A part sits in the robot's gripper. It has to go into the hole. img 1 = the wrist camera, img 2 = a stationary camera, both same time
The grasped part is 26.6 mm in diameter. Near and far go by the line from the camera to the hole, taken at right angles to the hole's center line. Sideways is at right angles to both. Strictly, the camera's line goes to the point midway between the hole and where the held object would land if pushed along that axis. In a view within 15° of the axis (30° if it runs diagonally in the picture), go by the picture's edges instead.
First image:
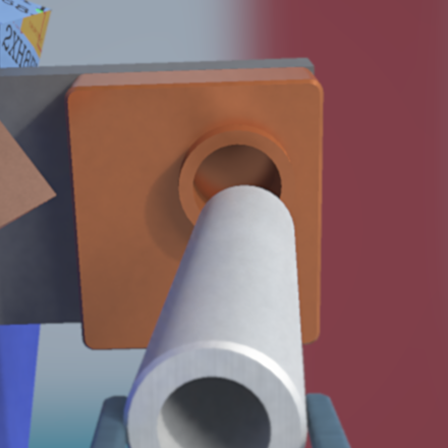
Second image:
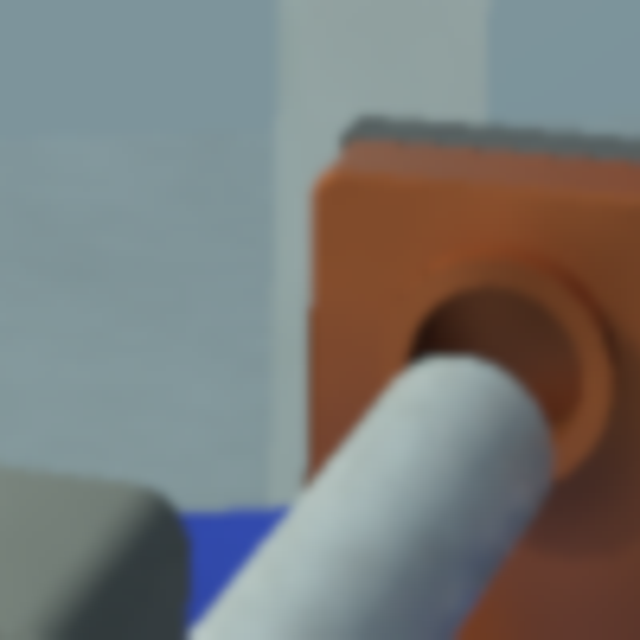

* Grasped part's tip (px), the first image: (244, 234)
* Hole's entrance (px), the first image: (237, 187)
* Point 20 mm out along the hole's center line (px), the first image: (240, 207)
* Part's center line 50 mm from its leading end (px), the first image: (236, 287)
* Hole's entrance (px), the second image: (494, 375)
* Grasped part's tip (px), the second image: (464, 447)
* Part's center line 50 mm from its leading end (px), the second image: (365, 581)
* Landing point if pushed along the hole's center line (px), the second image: (504, 376)
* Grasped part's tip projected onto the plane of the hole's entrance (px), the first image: (237, 192)
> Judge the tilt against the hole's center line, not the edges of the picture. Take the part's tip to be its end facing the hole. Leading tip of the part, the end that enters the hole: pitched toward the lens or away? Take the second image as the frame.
Toward the lens
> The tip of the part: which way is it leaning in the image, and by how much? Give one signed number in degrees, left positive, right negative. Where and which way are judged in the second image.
-3°
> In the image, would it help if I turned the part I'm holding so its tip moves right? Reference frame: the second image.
No
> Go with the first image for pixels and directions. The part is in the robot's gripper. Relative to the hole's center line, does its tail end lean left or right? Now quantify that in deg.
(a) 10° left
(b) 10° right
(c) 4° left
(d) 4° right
c
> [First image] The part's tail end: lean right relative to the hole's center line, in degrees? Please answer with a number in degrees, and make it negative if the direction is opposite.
-4
